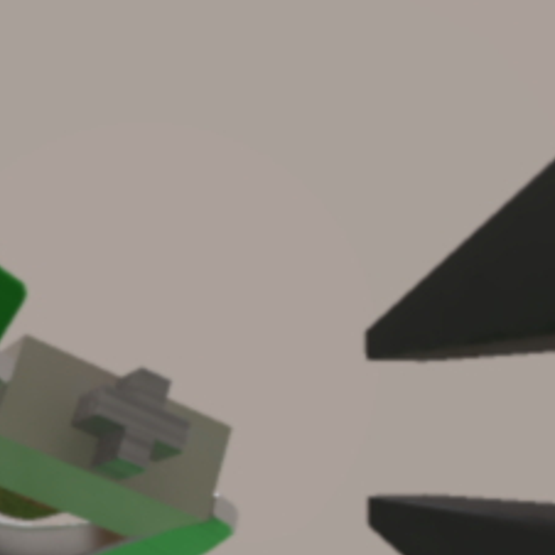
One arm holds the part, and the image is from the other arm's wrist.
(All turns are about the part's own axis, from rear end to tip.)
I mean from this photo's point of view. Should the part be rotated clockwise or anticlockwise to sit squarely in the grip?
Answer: Clockwise
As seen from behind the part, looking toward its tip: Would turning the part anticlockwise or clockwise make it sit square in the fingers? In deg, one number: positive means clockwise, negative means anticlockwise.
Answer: -4.5
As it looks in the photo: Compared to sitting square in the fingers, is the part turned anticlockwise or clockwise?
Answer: Anticlockwise
